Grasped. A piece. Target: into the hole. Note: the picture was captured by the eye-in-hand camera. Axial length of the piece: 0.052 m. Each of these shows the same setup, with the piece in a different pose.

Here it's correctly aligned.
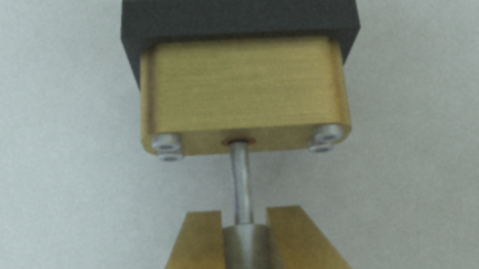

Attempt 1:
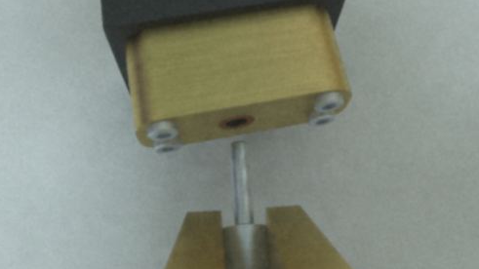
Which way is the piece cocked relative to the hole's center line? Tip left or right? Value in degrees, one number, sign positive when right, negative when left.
7
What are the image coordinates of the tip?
[238, 142]
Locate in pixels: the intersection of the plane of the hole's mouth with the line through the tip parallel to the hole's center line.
[236, 131]
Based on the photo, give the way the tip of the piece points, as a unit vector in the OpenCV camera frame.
[-0.07, -0.91, 0.40]

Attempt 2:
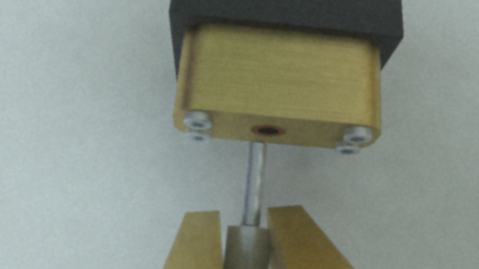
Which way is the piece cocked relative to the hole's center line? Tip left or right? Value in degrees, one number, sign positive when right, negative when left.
1
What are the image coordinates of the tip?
[257, 142]
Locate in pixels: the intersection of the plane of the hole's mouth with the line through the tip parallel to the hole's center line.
[258, 128]
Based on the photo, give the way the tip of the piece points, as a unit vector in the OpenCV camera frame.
[0.09, -0.93, 0.35]

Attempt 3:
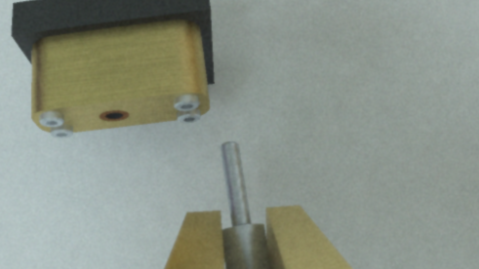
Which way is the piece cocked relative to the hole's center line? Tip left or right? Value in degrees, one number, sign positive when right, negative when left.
0
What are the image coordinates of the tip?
[228, 143]
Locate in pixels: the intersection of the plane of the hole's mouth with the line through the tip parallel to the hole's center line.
[219, 76]
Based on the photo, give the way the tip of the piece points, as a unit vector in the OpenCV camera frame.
[-0.16, -0.91, 0.38]
